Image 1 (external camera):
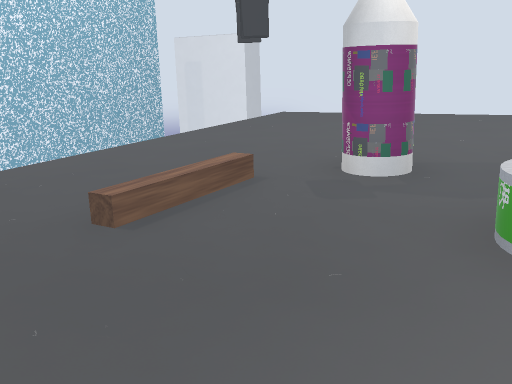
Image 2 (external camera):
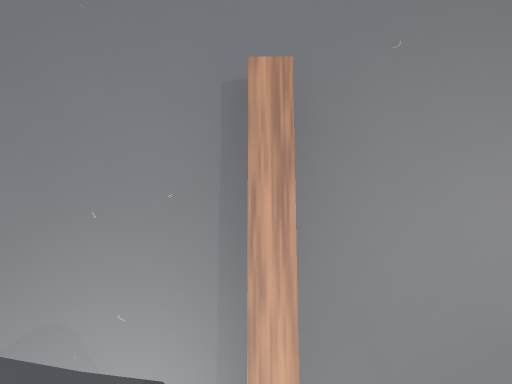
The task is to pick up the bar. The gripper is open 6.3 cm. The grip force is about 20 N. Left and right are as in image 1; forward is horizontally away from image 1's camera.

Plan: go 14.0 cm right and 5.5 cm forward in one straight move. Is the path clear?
No
